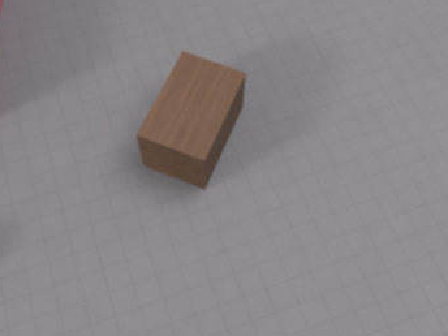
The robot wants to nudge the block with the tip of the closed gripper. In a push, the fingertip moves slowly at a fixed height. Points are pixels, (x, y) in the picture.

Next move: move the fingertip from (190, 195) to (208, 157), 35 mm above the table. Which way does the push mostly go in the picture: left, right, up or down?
up

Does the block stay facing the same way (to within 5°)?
No
